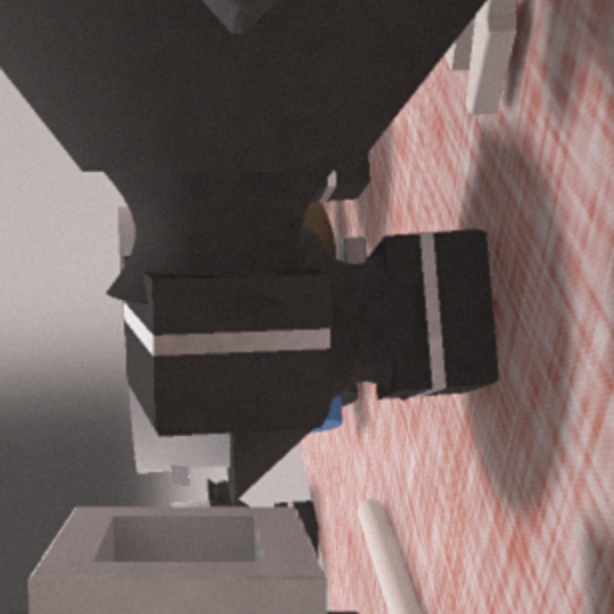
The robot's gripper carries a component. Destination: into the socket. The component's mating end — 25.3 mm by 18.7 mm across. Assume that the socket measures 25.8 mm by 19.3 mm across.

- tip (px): x=218, y=407
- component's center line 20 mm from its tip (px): x=217, y=234
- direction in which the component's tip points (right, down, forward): [0.01, 0.97, 0.26]
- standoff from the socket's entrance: 16.5 mm
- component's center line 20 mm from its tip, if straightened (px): x=218, y=234
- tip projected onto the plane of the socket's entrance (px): x=218, y=544
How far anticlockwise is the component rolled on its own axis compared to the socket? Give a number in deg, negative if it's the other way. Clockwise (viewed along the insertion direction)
11
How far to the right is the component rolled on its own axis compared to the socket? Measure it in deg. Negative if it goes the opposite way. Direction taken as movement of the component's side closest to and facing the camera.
11
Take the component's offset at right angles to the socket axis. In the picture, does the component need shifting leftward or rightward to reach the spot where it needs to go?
It needs shifting leftward.
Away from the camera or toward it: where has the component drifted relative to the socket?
Toward it
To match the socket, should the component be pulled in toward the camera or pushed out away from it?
Pushed out
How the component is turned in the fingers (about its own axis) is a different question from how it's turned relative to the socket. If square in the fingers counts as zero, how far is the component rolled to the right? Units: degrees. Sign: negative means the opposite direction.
8
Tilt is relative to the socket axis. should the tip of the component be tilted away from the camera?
no
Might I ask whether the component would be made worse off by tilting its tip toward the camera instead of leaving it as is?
No
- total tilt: 8°
